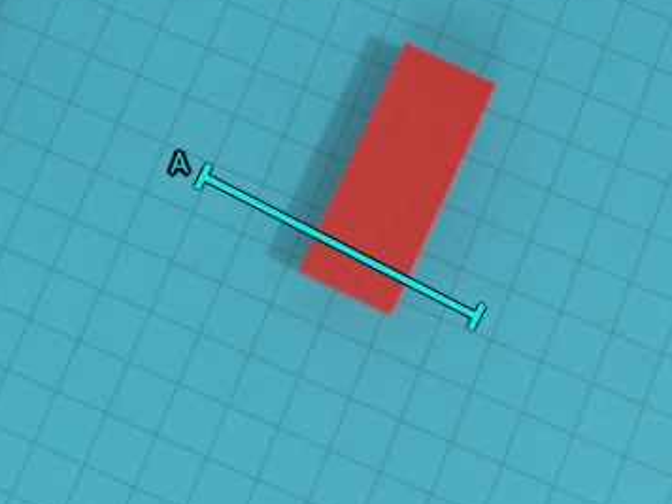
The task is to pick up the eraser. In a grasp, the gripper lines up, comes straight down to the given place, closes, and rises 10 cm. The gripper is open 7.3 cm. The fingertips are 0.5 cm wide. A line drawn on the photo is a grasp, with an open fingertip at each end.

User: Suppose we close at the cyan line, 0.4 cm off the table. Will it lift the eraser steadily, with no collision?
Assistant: Yes
